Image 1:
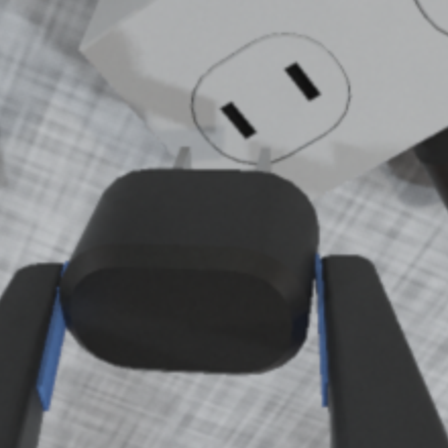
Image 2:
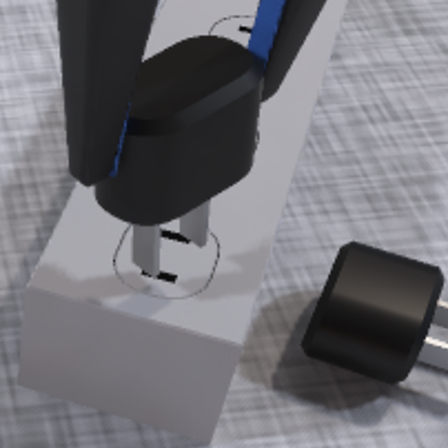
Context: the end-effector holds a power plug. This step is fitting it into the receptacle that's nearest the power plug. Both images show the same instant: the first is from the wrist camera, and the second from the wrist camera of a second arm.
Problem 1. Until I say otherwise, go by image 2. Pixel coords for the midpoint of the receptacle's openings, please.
(166, 255)

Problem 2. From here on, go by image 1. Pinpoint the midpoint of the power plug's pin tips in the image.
(226, 163)

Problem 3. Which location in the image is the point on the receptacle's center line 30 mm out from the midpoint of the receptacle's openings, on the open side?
(265, 208)

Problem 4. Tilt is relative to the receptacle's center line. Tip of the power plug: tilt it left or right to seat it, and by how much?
Left by 5°

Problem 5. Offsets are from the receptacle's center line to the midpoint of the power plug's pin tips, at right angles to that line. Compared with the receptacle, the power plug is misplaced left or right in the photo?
Left

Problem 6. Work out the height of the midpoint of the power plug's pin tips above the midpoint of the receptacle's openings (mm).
8.9 mm

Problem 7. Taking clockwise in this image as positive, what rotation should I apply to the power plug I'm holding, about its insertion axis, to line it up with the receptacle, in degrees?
-33°

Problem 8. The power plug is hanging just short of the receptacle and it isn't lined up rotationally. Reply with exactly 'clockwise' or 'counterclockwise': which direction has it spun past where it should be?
clockwise

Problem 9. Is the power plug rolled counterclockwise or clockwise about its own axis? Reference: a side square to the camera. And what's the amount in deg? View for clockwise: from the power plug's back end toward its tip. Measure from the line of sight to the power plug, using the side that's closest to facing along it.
counterclockwise, 18°

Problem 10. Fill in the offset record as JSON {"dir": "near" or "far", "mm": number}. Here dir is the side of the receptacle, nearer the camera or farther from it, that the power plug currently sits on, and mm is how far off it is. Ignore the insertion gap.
{"dir": "far", "mm": 6.9}

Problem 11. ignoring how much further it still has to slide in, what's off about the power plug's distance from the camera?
it's too far

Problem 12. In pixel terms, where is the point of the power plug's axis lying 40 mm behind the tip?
(182, 310)

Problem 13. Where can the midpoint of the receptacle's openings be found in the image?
(270, 101)

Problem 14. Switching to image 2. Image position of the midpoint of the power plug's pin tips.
(169, 254)

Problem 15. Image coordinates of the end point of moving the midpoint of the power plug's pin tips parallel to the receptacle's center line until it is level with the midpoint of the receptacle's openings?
(162, 285)

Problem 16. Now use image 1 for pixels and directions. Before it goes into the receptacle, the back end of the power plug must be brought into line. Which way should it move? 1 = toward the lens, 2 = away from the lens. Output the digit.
2

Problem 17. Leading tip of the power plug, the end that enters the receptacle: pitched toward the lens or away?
Away

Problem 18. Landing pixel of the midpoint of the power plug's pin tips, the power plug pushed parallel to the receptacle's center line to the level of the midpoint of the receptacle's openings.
(230, 134)

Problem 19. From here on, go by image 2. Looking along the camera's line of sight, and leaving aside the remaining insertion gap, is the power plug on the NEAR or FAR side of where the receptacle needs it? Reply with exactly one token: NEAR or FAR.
NEAR

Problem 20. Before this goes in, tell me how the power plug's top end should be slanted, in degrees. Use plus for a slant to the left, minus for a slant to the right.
-7°

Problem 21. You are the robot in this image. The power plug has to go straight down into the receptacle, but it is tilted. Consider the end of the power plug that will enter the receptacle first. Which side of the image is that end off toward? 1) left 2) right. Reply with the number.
2
